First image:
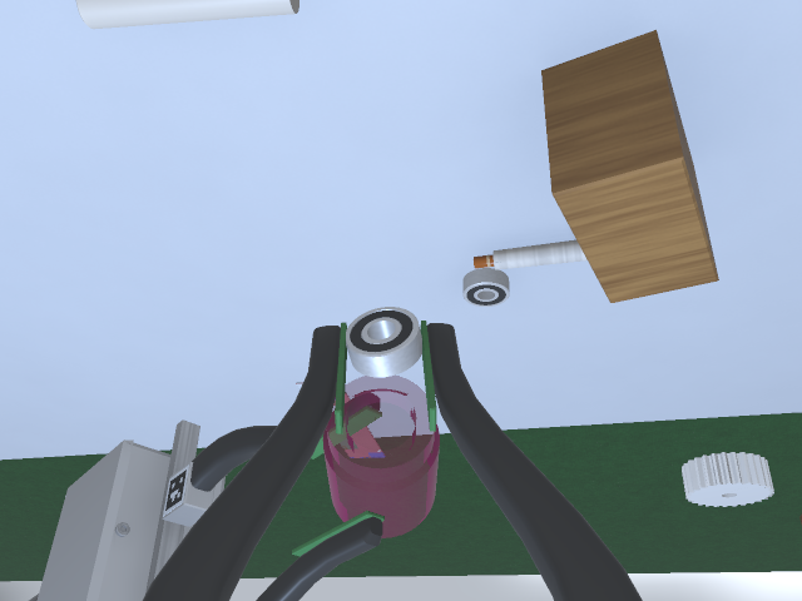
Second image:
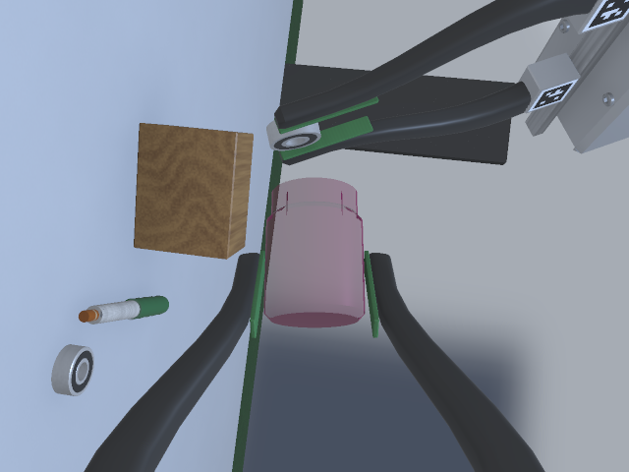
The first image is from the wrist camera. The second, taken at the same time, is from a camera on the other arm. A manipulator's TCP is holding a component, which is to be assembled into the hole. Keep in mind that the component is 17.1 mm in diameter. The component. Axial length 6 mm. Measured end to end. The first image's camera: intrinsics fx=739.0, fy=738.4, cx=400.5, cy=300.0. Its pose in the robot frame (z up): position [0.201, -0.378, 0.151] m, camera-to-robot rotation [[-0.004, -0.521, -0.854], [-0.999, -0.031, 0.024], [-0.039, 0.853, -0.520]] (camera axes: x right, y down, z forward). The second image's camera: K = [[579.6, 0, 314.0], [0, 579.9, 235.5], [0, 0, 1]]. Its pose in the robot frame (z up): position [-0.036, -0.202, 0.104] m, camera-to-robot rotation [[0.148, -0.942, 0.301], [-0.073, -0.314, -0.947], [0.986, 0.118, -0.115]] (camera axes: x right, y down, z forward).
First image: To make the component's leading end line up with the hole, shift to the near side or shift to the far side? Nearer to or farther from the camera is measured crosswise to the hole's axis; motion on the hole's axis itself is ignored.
Near side
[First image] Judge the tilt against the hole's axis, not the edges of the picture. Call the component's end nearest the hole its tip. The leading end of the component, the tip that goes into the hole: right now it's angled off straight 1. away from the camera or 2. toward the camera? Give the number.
2
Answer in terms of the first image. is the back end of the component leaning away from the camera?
yes
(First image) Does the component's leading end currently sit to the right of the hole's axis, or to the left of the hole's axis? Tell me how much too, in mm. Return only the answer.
Right, 2 mm
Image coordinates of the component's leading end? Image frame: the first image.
(387, 351)
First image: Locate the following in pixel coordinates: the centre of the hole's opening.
(380, 418)
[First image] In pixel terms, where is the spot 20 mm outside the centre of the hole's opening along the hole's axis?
(378, 372)
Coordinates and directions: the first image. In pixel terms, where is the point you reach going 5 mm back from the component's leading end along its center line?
(382, 335)
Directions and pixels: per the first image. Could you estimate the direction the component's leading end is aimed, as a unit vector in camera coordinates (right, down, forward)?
[0.19, 0.78, 0.60]
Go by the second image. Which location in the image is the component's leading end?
(295, 141)
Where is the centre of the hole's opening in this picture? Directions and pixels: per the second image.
(314, 194)
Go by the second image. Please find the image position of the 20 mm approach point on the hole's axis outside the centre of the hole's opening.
(314, 137)
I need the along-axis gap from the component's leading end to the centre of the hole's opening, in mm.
20 mm
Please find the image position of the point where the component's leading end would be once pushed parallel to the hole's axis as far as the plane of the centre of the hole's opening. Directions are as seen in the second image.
(295, 197)
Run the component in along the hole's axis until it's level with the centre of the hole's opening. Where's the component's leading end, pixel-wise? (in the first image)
(388, 397)
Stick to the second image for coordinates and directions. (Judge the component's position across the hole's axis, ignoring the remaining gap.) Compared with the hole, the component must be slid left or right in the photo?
Right
